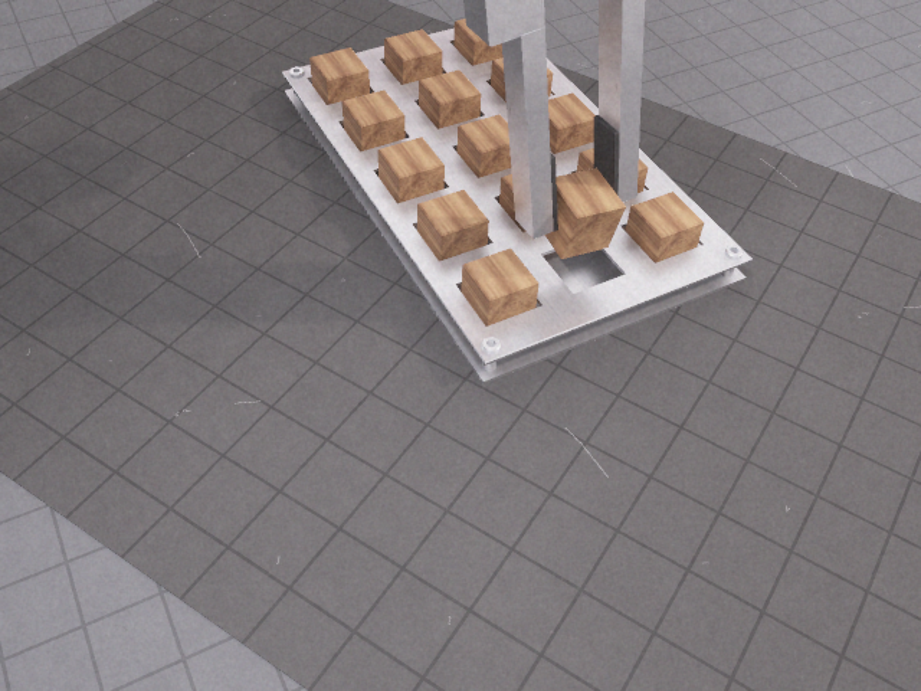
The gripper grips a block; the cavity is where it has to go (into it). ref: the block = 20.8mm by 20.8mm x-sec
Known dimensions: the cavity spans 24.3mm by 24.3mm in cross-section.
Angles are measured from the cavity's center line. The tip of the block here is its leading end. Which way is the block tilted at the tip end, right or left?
Left
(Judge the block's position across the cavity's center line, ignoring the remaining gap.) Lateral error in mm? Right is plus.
-6.5 mm
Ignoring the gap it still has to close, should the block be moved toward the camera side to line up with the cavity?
No
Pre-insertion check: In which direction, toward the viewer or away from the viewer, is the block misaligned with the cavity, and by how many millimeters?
Toward the viewer, 4.7 mm
